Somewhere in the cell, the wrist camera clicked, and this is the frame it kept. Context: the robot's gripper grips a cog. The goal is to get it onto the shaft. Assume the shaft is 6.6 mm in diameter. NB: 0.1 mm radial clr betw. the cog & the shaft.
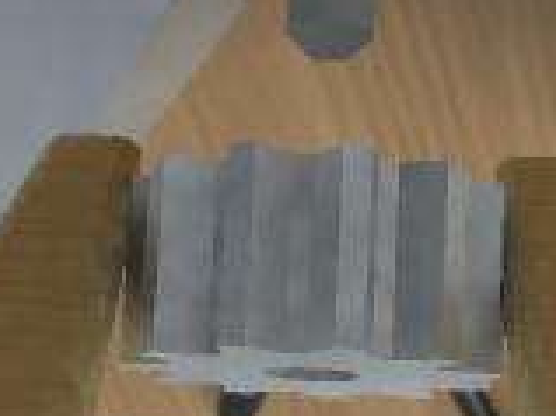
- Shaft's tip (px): (328, 54)
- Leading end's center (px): (321, 188)
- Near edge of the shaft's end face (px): (328, 47)
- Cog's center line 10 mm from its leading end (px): (315, 325)
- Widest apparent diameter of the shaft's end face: 47 px
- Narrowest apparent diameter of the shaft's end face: 14 px
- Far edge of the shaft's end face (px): (328, 61)
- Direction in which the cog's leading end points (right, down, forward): [0.03, -0.97, 0.23]
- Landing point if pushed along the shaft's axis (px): (328, 55)
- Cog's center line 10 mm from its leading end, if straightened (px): (315, 325)
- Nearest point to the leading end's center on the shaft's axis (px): (322, 188)
